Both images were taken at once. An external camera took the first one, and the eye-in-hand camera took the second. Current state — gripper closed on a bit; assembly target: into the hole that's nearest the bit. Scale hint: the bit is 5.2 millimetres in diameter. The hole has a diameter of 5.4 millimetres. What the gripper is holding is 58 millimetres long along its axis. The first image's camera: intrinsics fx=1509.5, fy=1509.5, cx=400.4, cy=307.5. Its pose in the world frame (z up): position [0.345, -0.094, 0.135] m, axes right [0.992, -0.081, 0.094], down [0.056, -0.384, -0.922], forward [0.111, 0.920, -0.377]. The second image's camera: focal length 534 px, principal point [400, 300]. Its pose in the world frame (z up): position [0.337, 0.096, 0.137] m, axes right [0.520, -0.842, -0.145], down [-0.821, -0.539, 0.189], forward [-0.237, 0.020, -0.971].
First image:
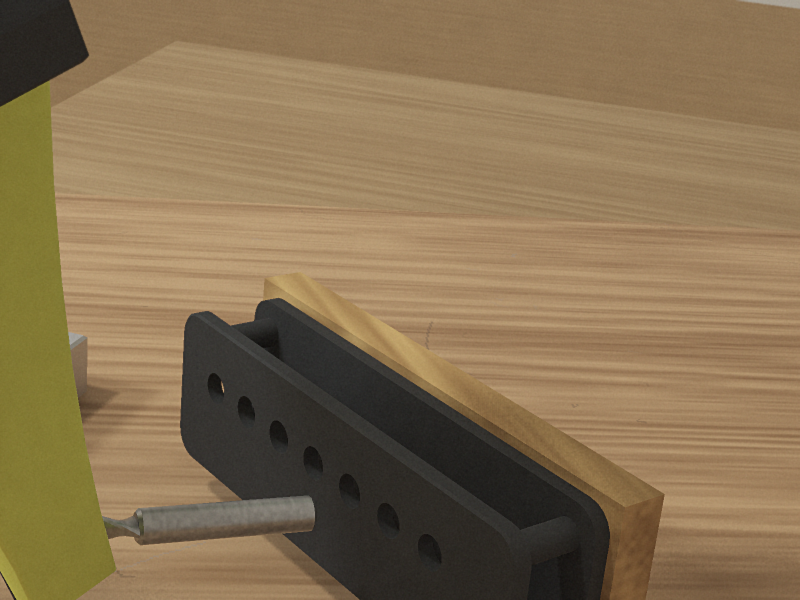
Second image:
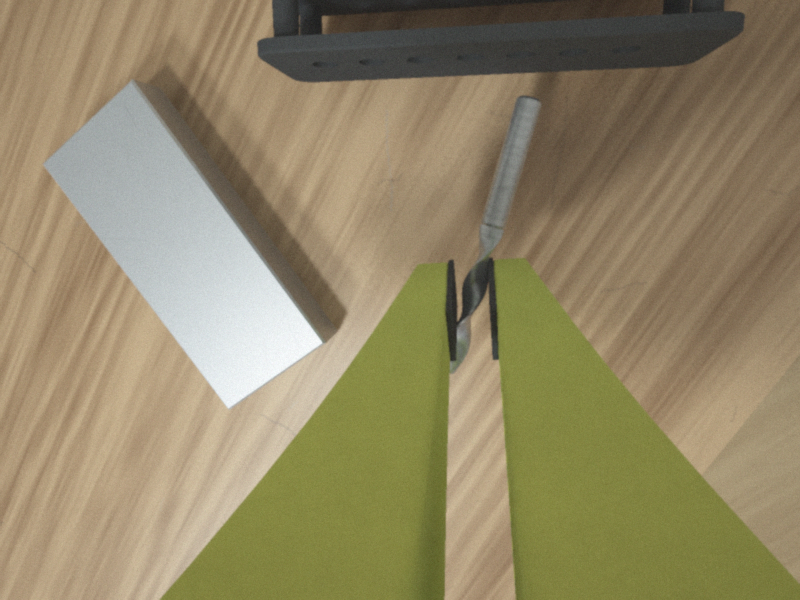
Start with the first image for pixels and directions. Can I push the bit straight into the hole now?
No. Swing the bit's back end 11° toward the bottom of the picture and 11° nearer to the camera, pivoting on its leading end. Move the bit 0.2 cm toward the top of the picture and 0.1 cm further from the camera. Then guide it straight in.
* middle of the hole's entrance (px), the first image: [349, 491]
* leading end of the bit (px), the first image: [312, 513]
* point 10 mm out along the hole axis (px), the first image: [293, 507]
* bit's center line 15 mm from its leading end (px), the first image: [212, 520]
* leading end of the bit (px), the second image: [529, 98]
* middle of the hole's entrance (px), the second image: [520, 55]
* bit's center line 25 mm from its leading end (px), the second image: [493, 222]
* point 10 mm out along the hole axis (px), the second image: [518, 109]
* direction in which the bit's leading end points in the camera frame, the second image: [0.25, -0.95, -0.18]
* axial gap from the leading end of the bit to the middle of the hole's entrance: 0.8 cm
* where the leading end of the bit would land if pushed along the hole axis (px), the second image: [531, 55]
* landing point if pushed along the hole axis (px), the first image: [357, 500]

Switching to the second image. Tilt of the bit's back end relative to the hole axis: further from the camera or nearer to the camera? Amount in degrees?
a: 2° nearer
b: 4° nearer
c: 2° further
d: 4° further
b

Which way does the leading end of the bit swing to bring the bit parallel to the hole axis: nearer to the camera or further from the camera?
nearer
